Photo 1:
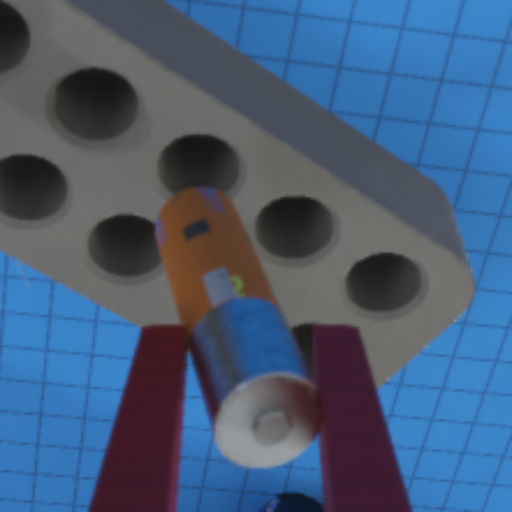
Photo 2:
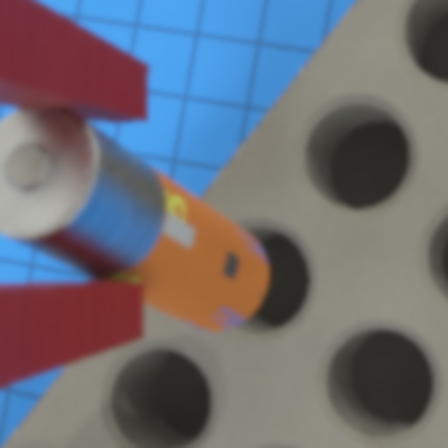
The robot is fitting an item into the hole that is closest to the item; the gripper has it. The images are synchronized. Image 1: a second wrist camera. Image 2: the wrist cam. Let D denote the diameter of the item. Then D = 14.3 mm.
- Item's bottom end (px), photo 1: (196, 224)
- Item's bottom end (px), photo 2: (218, 278)
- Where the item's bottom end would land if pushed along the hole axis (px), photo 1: (198, 166)

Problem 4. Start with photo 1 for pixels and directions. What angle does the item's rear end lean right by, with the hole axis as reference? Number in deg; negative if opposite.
11

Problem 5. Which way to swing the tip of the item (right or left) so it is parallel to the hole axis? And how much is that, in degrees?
Right, 11°
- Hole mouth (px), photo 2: (256, 279)
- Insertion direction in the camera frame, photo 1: [-0.03, -0.47, 0.88]
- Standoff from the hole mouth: 17 mm
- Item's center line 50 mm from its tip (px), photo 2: (31, 169)
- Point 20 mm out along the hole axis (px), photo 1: (196, 243)
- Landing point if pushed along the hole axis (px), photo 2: (247, 279)
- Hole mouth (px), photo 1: (198, 172)
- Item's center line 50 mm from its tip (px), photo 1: (270, 423)

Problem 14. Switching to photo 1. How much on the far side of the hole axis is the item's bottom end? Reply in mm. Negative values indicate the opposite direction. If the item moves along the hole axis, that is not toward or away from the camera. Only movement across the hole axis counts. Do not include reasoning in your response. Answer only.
-1

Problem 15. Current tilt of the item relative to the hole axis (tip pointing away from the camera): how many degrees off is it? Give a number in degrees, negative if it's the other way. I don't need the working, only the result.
9

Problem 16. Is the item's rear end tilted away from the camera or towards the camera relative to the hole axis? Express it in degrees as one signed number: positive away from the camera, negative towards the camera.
-9
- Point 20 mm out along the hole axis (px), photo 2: (221, 278)
